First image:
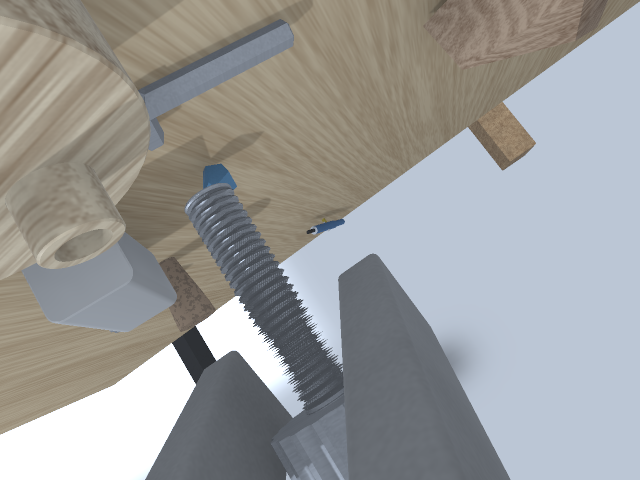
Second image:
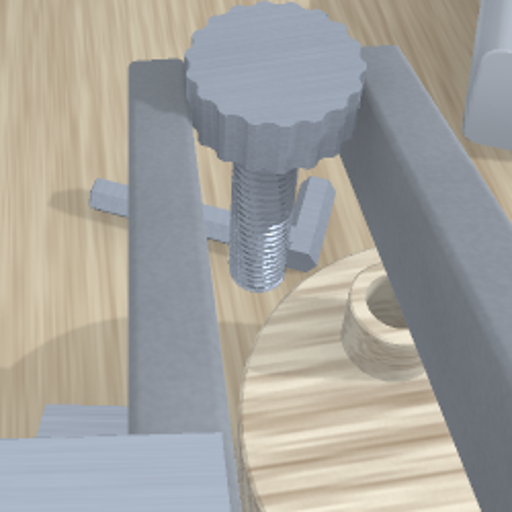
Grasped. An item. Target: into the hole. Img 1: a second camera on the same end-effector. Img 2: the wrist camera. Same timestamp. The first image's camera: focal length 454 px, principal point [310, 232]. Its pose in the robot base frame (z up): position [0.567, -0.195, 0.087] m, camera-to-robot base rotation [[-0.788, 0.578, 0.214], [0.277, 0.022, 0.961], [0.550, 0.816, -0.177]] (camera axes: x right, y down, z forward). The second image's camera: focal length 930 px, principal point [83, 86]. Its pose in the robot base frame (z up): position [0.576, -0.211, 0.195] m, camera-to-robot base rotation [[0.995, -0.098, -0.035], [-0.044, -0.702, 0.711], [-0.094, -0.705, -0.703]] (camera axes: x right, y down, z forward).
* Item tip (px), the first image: [207, 197]
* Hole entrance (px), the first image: [84, 245]
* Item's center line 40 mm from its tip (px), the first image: [324, 388]
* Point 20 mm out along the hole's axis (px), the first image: [135, 336]
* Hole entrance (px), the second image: [397, 301]
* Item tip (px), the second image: [256, 269]
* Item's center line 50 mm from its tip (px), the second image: [273, 67]
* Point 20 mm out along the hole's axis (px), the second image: [416, 232]
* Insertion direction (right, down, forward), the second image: [0.09, 0.71, 0.70]
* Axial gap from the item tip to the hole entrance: 6 mm
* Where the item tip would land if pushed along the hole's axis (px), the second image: [255, 287]
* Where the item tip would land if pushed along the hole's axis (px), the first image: [191, 173]
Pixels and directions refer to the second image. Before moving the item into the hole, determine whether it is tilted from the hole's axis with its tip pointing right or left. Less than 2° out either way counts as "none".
none
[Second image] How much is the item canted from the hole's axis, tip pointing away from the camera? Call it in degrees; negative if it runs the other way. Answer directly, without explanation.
1
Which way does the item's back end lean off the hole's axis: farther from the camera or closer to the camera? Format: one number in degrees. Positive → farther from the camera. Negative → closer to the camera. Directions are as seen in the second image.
-1
